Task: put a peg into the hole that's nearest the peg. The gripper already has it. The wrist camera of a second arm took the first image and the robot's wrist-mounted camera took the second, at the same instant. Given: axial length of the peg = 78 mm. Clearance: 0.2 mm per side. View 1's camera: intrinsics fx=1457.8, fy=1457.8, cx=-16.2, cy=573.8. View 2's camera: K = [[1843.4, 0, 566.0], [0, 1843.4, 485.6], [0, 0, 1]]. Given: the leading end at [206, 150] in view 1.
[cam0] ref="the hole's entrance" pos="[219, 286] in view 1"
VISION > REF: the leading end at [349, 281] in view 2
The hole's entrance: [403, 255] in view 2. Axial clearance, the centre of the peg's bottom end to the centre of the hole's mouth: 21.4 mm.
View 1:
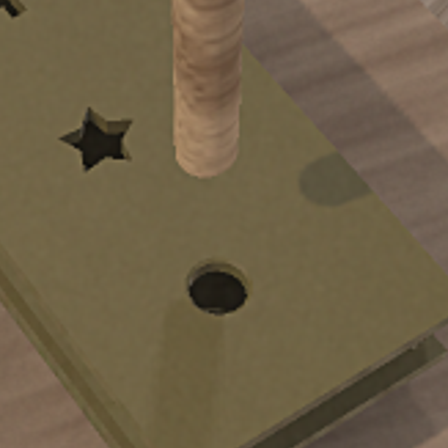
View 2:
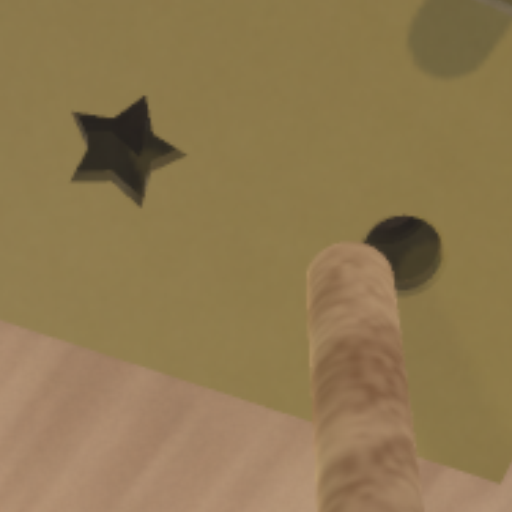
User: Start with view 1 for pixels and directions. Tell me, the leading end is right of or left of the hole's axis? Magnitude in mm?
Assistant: 5.1 mm left
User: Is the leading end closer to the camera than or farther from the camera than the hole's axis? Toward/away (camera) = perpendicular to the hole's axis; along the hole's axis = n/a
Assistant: Farther
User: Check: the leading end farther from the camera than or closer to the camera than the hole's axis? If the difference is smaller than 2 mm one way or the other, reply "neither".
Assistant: Farther
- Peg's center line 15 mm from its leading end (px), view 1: [207, 85]
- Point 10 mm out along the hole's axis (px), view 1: [225, 252]
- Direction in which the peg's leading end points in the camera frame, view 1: [0.14, 0.33, 0.93]
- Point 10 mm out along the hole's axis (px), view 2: [414, 291]
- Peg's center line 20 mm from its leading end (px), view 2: [358, 376]
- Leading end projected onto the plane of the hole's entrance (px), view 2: [330, 203]
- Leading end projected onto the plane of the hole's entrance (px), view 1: [195, 231]
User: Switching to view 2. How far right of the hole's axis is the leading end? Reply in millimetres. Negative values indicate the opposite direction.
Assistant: -6.5
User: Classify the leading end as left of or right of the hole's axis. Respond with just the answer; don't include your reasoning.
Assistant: Left
